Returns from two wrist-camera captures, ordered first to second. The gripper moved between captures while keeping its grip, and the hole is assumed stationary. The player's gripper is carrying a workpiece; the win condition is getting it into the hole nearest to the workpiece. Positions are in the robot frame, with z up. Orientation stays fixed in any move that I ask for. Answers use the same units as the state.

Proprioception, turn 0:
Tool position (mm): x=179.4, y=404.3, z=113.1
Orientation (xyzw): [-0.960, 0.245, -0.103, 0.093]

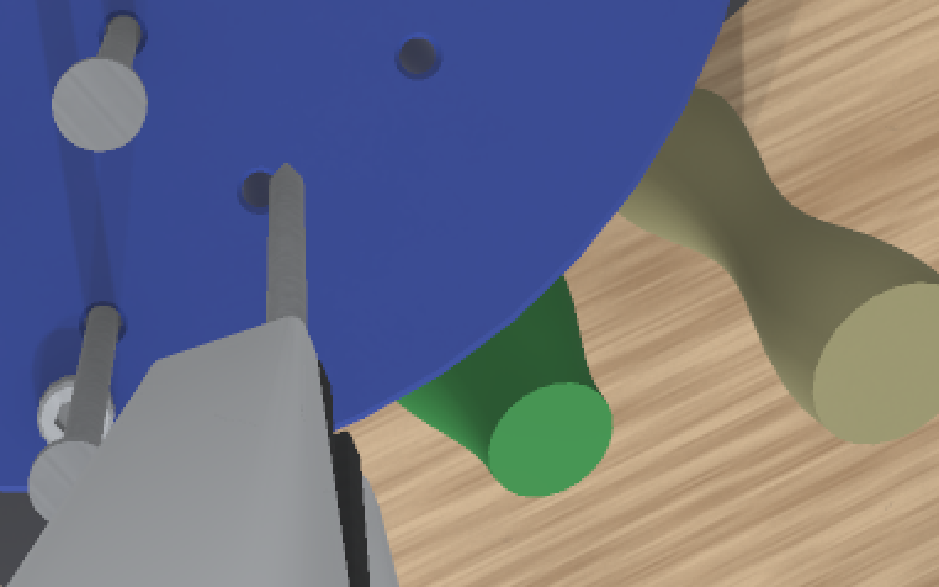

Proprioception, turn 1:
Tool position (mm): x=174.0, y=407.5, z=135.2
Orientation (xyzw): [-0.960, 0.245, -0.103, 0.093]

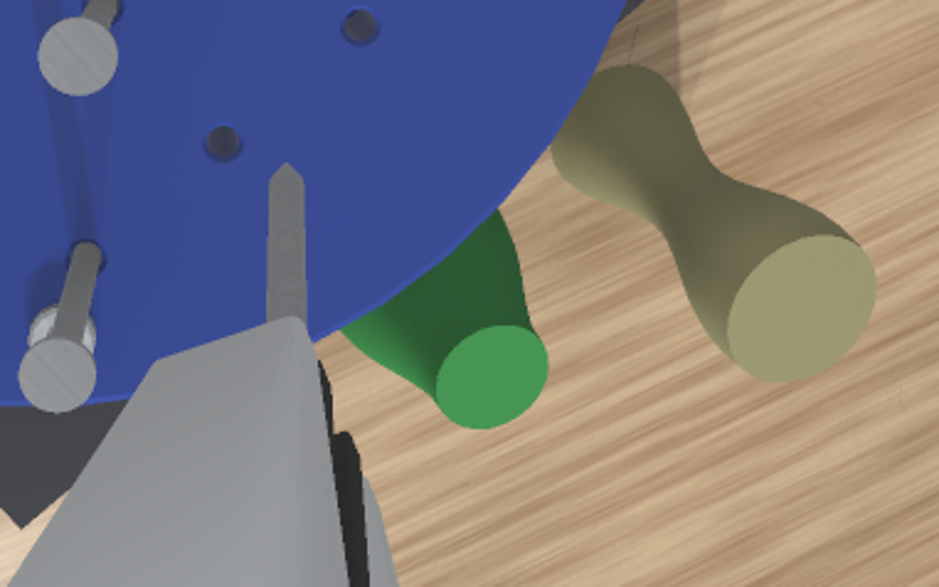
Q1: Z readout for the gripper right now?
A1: 135.2 mm
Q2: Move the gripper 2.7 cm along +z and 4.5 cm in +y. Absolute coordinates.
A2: x=174.0, y=452.5, z=162.2
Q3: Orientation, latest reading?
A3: [-0.960, 0.245, -0.103, 0.093]
